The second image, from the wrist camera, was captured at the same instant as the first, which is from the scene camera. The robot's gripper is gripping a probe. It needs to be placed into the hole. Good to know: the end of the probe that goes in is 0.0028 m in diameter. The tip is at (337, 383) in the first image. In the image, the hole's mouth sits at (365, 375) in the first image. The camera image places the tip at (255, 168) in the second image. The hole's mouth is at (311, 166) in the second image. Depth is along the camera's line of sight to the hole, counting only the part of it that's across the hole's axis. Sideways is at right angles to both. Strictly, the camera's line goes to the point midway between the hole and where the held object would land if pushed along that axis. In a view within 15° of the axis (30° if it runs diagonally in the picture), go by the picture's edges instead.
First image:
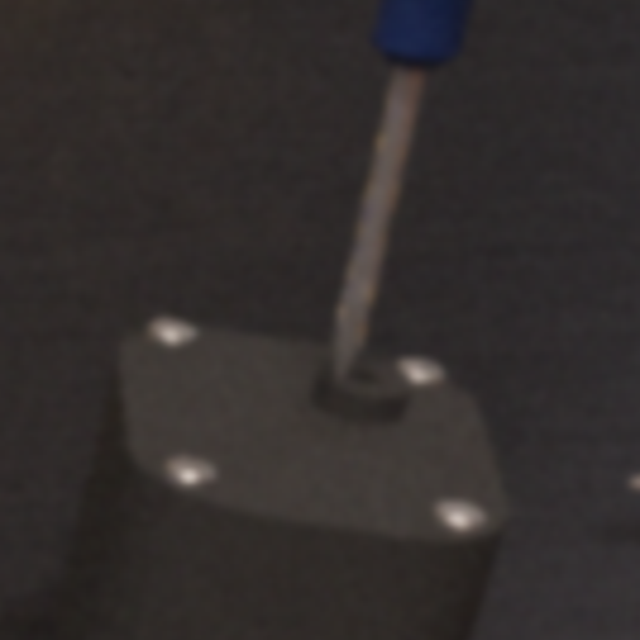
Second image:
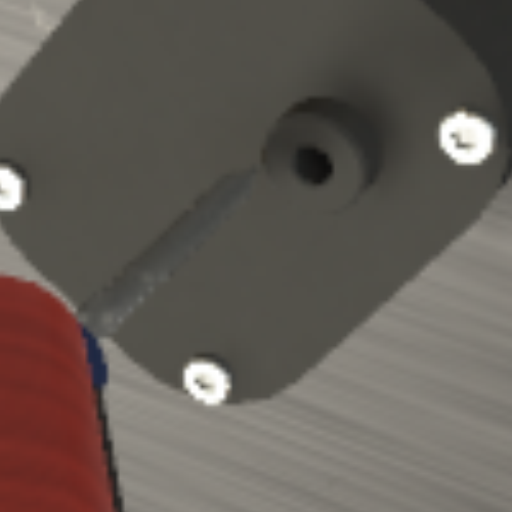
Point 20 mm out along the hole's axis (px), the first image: (416, 195)
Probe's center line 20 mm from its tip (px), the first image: (380, 197)
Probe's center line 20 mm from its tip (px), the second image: (149, 268)
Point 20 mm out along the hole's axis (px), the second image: (204, 283)
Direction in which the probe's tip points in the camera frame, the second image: [0.52, -0.42, 0.74]
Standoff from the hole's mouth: 0.2 mm
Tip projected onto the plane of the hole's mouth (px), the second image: (256, 167)
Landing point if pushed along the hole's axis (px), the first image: (337, 385)
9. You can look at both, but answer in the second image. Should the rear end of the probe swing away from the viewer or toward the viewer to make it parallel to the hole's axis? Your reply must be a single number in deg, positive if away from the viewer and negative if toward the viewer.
+4
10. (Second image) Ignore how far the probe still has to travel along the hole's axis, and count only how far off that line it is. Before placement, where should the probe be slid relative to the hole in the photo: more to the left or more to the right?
It should be slid more to the right.
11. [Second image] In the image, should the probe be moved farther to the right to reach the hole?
Yes
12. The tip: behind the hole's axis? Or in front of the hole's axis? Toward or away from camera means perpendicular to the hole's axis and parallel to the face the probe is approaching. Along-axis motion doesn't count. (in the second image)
Behind
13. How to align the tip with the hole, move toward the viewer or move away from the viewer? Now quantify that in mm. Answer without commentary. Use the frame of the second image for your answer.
3.8 mm toward
